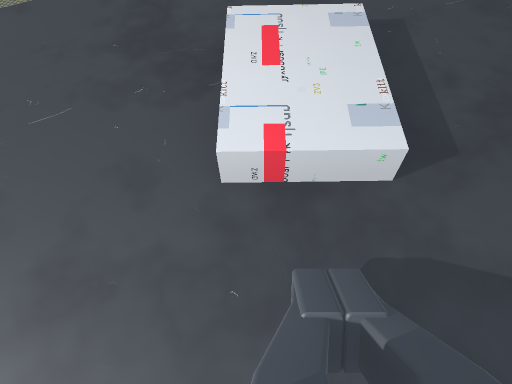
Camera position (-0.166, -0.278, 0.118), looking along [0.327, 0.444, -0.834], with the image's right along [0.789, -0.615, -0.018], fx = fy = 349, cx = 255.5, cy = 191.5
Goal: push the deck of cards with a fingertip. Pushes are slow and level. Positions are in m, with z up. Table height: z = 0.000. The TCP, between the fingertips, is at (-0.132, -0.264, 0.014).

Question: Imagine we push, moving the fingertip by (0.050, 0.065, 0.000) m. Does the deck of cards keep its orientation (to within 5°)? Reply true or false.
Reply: true
